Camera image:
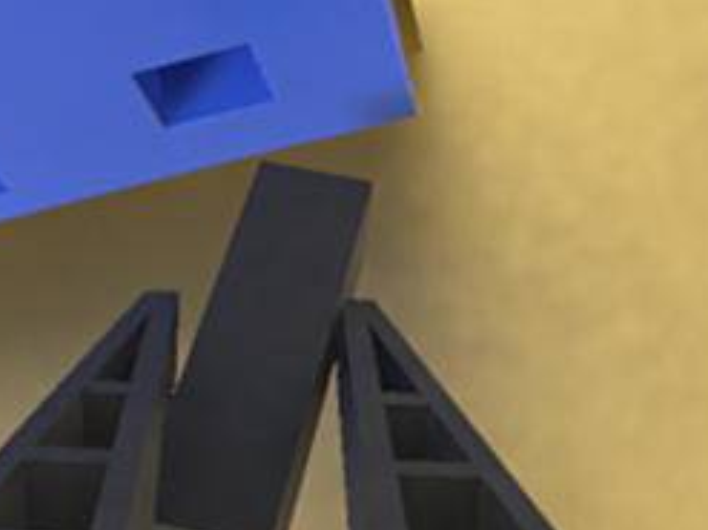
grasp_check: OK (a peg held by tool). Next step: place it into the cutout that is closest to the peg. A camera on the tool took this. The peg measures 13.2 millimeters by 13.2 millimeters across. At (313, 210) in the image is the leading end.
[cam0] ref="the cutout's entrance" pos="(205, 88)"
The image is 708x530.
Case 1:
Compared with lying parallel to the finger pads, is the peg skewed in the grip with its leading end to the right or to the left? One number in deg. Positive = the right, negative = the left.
12

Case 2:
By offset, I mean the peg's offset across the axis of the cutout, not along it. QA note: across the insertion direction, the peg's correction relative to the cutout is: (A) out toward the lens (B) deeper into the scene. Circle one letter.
A

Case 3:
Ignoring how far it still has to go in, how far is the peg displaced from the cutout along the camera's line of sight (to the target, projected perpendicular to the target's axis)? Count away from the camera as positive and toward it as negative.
+7 mm

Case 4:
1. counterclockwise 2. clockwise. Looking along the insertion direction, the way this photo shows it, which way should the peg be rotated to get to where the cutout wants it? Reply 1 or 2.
1

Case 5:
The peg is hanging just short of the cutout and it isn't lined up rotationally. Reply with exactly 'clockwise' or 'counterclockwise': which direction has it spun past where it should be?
clockwise

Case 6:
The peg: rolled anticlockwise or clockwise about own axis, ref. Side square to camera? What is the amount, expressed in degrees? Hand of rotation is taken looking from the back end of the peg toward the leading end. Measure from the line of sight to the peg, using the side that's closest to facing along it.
9 degrees anticlockwise

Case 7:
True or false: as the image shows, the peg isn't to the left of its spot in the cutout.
True

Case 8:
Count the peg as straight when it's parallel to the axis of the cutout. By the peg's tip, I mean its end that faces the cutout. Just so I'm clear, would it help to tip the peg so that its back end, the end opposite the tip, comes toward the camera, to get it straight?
No

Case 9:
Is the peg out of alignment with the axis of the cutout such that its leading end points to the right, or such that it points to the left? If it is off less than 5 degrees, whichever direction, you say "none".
Right

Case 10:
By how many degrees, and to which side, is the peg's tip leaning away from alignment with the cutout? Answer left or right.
20 degrees, right

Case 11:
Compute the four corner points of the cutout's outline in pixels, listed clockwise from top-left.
(131, 75), (247, 44), (275, 101), (166, 129)

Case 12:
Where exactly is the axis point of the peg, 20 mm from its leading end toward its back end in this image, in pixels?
(274, 333)

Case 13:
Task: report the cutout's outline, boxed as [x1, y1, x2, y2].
[131, 44, 275, 129]

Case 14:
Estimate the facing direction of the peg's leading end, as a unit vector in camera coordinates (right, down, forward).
[0.18, -0.75, 0.64]

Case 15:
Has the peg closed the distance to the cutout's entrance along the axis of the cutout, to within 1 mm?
No

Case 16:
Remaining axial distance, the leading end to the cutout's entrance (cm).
1.5 cm

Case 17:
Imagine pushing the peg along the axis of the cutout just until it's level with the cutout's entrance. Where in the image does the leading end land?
(294, 102)

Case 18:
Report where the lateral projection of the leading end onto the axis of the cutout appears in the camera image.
(221, 199)

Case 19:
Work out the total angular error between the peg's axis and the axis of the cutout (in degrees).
30
